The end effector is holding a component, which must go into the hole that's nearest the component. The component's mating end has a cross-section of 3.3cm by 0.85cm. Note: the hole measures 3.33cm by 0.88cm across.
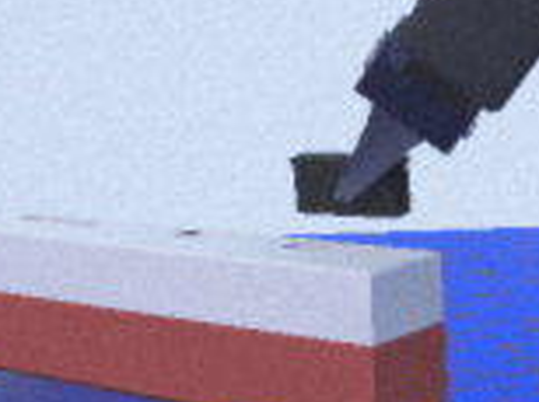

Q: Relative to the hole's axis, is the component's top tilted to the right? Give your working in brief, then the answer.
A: Leading end at [353, 213]
10 mm back along its center line: [350, 178]
If it were straight, that would be at [352, 177]
The difference has a component of 1.7 px to the left
At about 3.58 px/mm, that's 1.7 / 3.58 = 0.5 mm
Its top leans asin(0.5 / 10) = 3° that way, so its leading end points to the right
Answer: no
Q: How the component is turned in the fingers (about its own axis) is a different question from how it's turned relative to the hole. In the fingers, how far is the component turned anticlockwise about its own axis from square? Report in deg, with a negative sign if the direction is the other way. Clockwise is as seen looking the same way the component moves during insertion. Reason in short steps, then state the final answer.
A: Across its leading end, its midline runs from [305, 210] to [404, 216]
Square in the fingers, that would run from [295, 217] to [412, 209]
So it's rolled about 28° clockwise
Answer: -28
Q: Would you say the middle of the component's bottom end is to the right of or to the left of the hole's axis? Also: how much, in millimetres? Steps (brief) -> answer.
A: Leading end at [353, 213], hole at [333, 249]
Gap along the axis ≈ 9.6 mm
Pushed straight in, it lands at [355, 247]
Its miss has a component of 21.3 px to the right
Scale that way ≈ 3.58 px/mm
Offset = 21.3 / 3.58 = 5.9 mm
Answer: 5.9 mm right
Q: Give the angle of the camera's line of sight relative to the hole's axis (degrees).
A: 79
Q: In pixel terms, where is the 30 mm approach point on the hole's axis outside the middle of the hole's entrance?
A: [329, 142]
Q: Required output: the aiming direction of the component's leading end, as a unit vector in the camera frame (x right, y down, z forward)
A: [0.08, 0.99, 0.14]
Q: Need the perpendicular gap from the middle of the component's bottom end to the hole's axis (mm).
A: 6.2
